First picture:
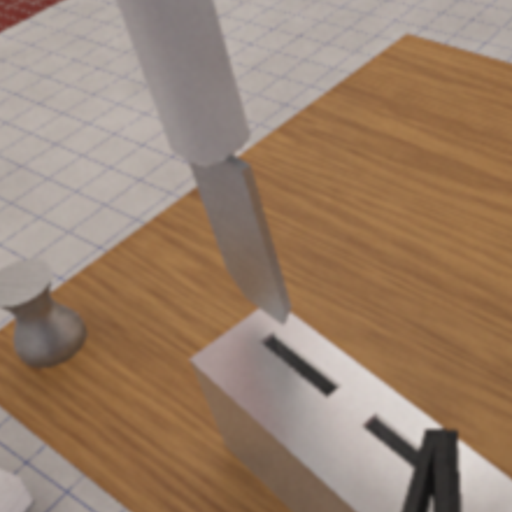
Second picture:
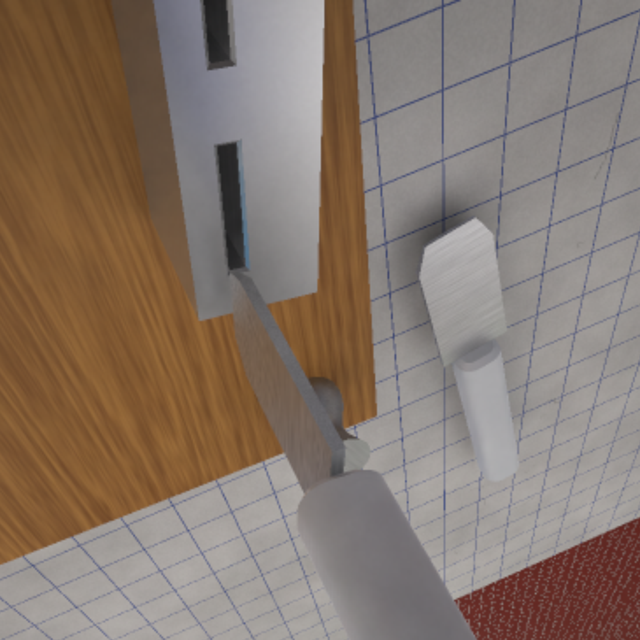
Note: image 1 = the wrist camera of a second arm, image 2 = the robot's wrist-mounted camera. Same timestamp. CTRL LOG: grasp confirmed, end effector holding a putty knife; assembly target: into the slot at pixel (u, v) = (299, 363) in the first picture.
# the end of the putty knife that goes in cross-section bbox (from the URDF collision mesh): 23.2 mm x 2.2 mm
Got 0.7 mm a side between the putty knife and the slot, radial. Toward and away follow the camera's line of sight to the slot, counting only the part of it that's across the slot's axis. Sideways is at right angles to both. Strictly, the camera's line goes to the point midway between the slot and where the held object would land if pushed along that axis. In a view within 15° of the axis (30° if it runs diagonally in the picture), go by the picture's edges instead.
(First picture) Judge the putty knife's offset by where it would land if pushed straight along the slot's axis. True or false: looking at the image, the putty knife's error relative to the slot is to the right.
False

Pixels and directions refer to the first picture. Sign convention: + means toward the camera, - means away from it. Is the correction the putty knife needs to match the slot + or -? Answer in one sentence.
The correction is +.

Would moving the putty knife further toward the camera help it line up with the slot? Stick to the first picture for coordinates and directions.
Yes
